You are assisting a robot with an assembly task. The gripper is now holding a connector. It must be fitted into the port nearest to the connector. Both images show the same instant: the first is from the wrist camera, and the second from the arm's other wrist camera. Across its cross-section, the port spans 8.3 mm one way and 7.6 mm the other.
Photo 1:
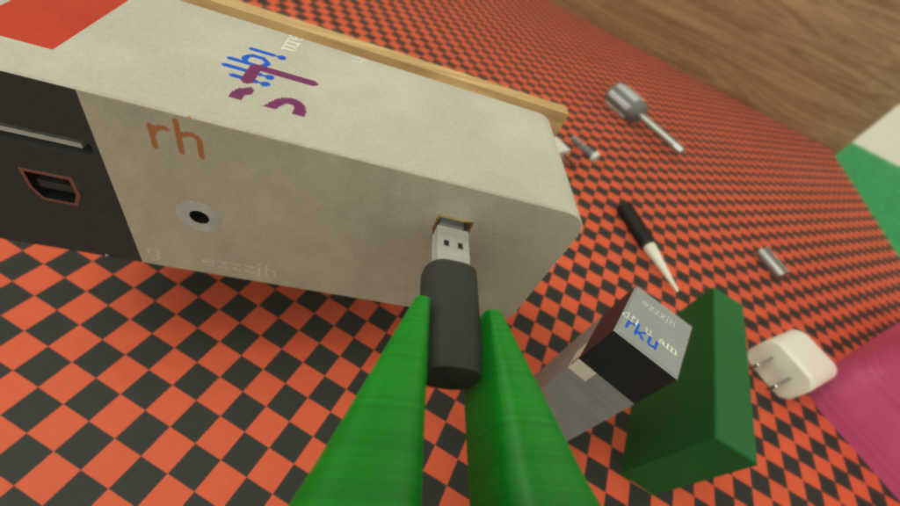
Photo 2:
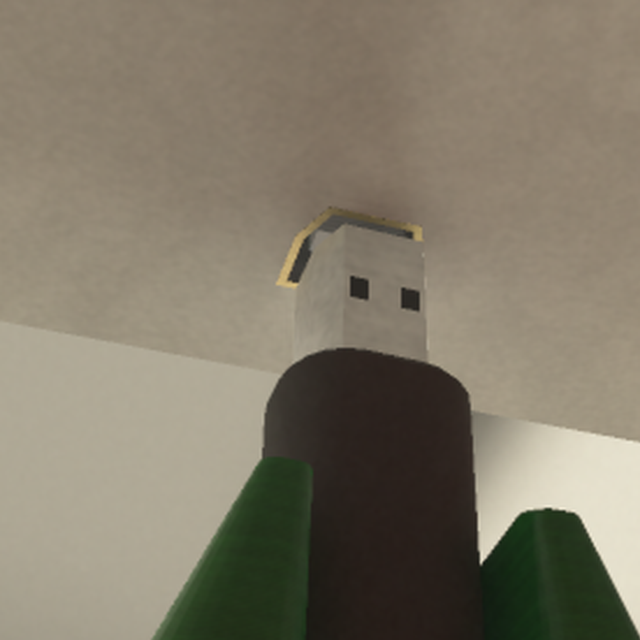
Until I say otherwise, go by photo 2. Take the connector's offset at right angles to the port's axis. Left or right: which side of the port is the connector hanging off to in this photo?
right

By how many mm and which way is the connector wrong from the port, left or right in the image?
0.7 mm right

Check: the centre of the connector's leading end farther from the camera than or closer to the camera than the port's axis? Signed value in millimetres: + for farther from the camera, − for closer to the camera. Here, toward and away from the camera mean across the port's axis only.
-1.0

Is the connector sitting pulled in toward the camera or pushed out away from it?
Pulled in toward the camera, 1.0 mm.

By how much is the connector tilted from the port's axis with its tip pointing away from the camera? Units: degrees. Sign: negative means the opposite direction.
0
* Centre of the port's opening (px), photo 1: [450, 230]
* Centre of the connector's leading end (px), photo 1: [448, 237]
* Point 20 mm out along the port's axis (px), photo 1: [452, 294]
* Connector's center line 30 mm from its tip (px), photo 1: [449, 343]
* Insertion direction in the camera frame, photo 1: [-0.01, -0.75, 0.66]
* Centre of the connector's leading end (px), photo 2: [366, 264]
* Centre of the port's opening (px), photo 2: [357, 258]
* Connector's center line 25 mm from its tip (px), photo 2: [367, 582]
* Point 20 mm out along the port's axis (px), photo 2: [356, 497]
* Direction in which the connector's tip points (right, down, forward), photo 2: [-0.01, -0.75, 0.66]
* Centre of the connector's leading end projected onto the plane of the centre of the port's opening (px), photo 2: [366, 248]
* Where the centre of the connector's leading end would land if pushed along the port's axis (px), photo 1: [448, 232]
